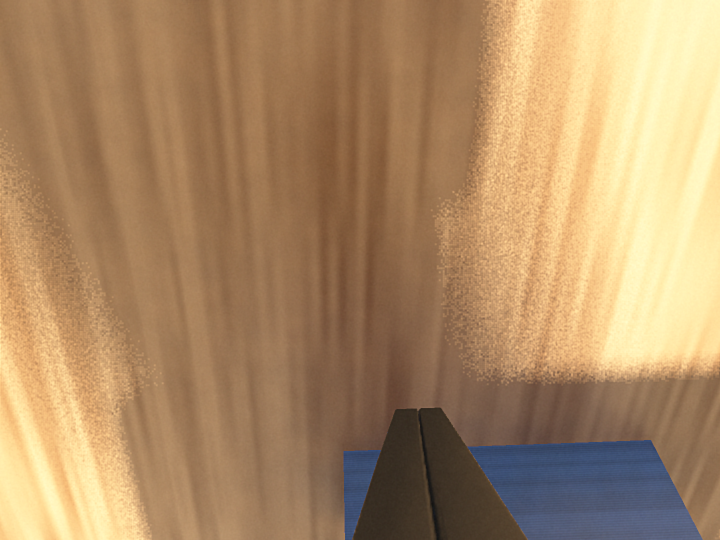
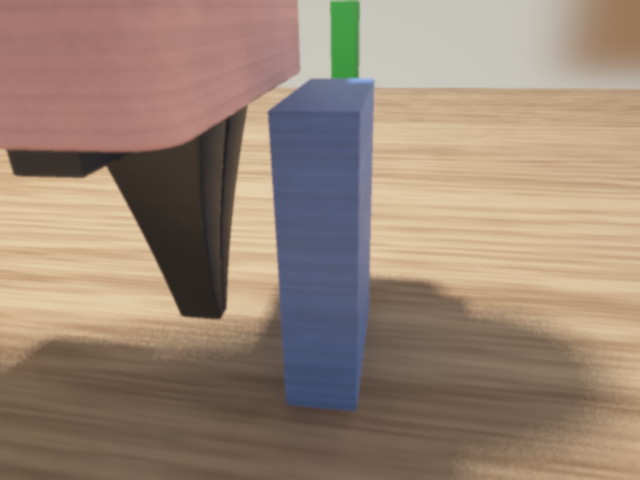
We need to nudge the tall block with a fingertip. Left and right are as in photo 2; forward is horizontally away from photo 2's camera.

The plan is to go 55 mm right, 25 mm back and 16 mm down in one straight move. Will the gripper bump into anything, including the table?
Yes.
